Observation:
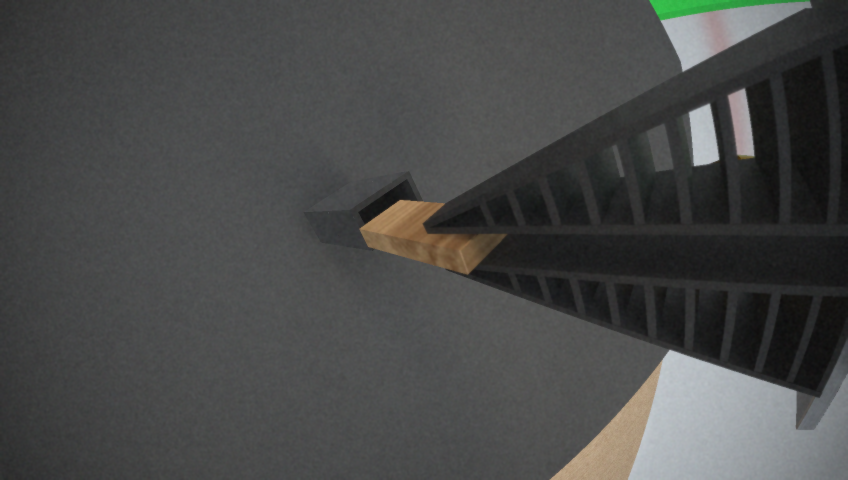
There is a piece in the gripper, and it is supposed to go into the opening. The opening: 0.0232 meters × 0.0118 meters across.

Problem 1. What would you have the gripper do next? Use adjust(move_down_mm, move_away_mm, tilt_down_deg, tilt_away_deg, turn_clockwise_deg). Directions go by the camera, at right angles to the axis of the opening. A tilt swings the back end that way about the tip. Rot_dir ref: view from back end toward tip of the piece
adjust(-4.6, 4.6, -5, -2, 0)
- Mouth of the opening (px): [391, 209]
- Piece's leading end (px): [384, 222]
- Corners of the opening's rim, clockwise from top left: [358, 212], [407, 178], [420, 207], [374, 241]
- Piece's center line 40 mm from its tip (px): [475, 238]
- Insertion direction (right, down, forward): [-0.62, -0.05, 0.78]
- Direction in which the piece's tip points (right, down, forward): [-0.65, -0.13, 0.75]
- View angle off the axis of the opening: 33.2 deg
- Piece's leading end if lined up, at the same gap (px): [395, 209]
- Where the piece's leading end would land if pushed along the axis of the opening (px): [380, 222]
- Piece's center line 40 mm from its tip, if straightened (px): [471, 224]
